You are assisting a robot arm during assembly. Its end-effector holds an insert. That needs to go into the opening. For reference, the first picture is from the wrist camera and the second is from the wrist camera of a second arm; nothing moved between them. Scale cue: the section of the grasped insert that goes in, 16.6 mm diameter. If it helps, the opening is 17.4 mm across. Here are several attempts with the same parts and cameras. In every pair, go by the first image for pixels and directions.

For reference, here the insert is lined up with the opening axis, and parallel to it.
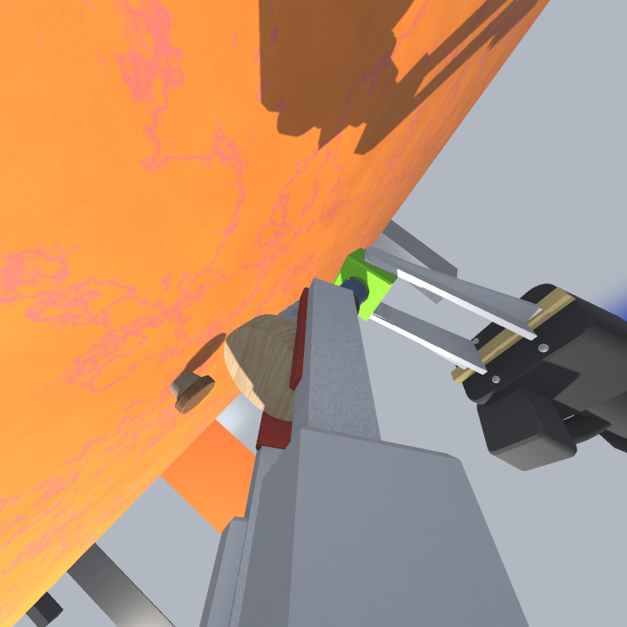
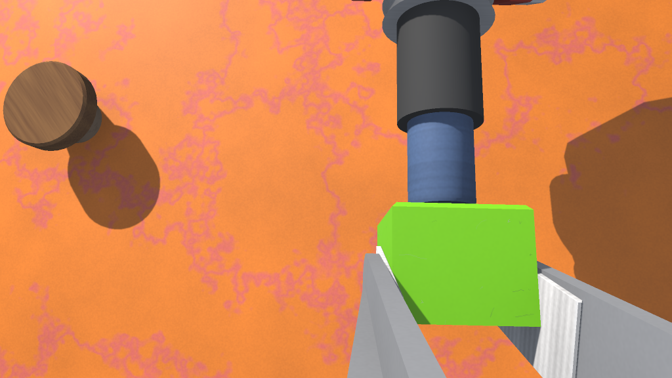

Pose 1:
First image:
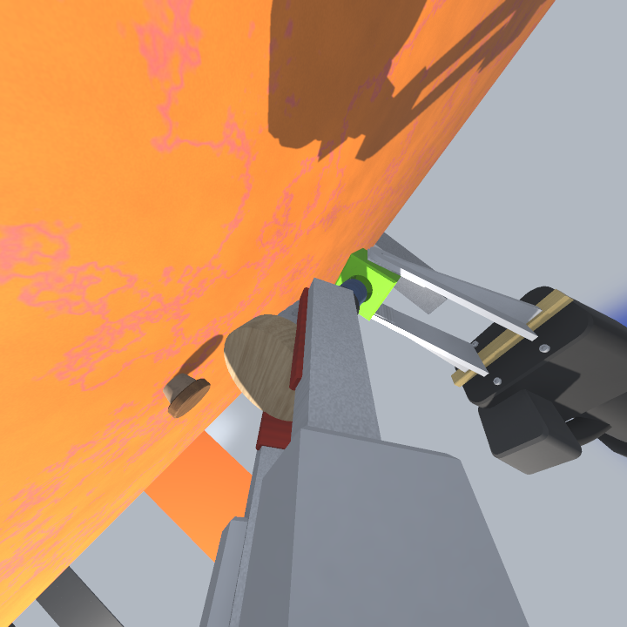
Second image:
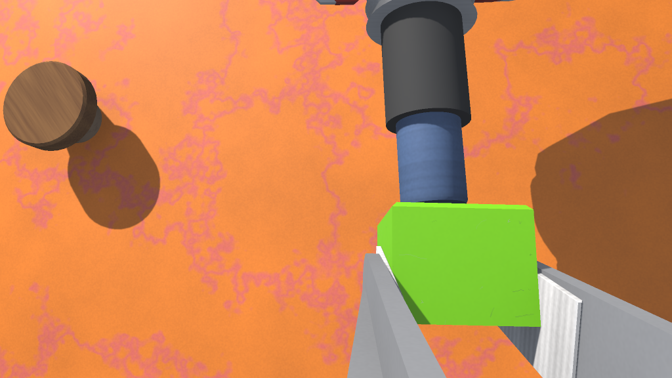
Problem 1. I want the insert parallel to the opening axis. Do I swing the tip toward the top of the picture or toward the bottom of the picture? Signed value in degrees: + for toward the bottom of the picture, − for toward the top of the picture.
+2.7
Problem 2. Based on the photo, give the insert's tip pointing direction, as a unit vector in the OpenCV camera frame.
[0.48, -0.42, 0.77]
